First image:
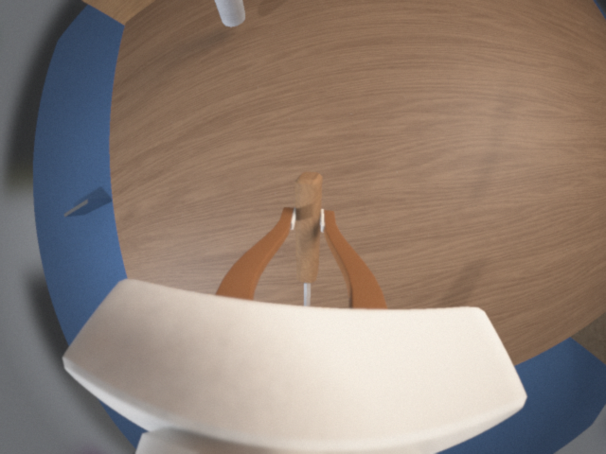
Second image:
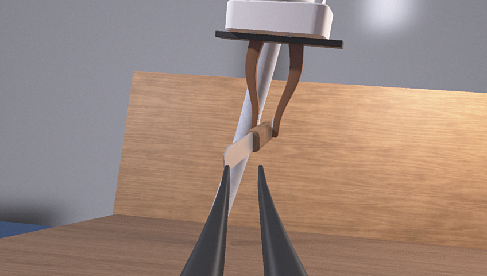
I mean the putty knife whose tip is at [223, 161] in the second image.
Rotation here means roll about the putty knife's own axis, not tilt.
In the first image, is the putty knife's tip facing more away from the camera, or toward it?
away

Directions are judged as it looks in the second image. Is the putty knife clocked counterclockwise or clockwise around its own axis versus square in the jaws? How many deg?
9° counterclockwise

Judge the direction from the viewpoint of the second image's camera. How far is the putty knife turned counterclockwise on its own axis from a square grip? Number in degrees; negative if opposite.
+9
